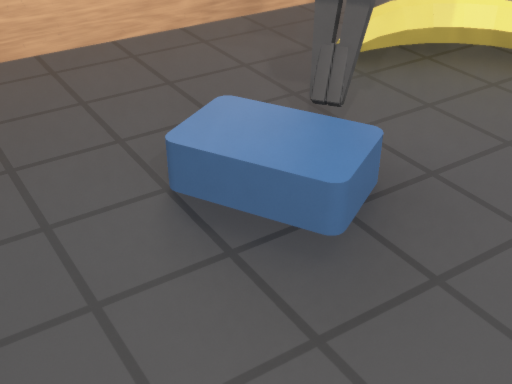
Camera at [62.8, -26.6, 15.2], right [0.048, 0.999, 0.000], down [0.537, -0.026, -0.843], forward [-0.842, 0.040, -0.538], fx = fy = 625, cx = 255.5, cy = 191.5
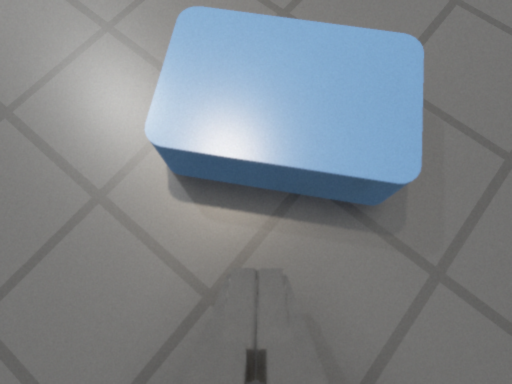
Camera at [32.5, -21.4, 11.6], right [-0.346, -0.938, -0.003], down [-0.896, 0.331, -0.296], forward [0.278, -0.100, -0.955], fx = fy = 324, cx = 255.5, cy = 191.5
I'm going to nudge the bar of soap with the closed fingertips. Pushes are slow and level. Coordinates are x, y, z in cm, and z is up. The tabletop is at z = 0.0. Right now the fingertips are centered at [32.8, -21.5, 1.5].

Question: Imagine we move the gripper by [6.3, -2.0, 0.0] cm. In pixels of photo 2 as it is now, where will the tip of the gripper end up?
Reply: [248, 91]

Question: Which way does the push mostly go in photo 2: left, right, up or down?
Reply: up

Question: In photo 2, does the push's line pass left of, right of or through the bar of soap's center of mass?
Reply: Left of it

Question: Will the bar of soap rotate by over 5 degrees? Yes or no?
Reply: Yes

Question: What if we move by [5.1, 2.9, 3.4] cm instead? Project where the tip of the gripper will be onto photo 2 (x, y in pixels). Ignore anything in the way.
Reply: [68, 110]
